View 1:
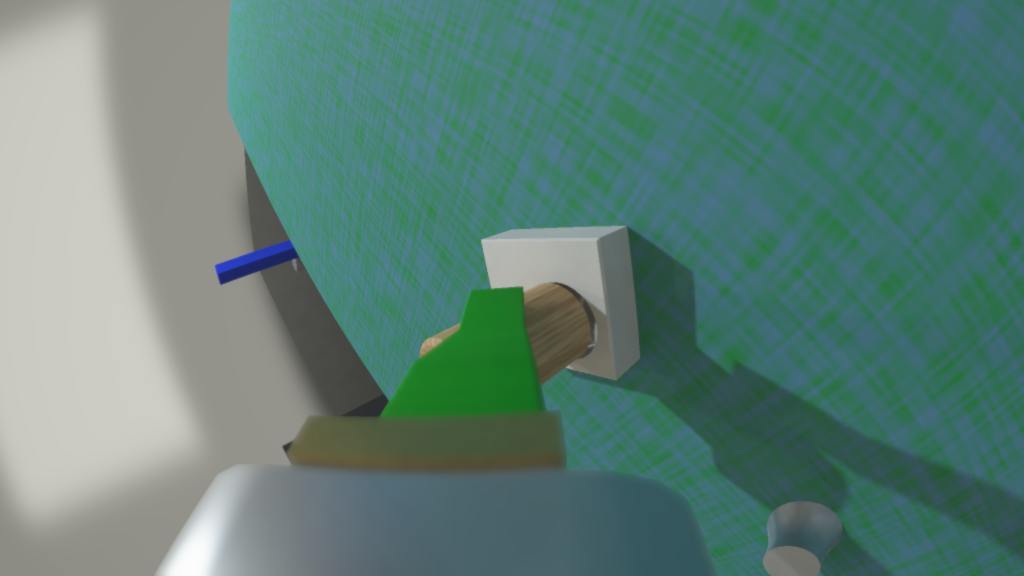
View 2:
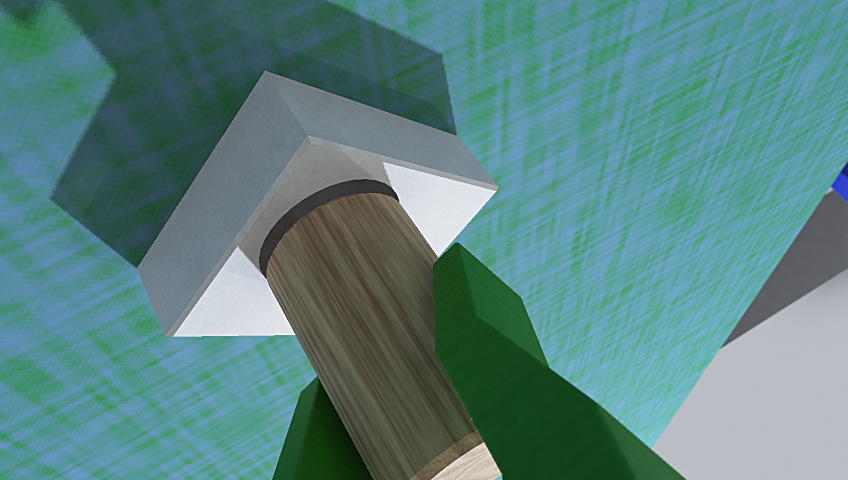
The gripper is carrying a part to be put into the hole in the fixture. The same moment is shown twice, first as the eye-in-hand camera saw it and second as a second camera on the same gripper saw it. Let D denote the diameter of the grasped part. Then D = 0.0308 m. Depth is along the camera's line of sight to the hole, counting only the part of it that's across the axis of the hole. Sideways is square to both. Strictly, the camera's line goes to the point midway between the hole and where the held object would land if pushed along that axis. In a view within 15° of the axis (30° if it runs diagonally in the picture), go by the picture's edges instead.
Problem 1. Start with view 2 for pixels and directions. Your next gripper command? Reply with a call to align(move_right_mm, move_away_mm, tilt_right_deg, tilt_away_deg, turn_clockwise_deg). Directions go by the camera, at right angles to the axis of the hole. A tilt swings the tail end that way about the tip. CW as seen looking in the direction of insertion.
align(0.2, -1.0, 0, 0, 0)
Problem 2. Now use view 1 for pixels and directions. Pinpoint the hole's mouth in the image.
(562, 321)
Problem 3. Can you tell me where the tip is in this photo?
(559, 320)
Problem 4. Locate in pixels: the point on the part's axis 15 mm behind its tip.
(532, 337)
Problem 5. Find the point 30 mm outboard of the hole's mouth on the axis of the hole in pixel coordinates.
(505, 356)
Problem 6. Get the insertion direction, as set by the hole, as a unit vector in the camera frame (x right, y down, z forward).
[0.69, -0.32, 0.64]
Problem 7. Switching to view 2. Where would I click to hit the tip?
(334, 243)
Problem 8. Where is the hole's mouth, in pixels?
(332, 236)
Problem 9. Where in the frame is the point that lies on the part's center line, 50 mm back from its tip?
(467, 456)
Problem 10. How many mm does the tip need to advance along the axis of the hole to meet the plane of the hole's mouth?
1.0 mm
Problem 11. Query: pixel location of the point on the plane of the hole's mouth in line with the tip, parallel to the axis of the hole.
(332, 239)
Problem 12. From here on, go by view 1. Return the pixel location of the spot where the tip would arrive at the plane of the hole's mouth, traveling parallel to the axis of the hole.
(560, 319)
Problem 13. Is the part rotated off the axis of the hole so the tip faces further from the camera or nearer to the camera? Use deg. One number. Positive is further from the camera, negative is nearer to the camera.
0
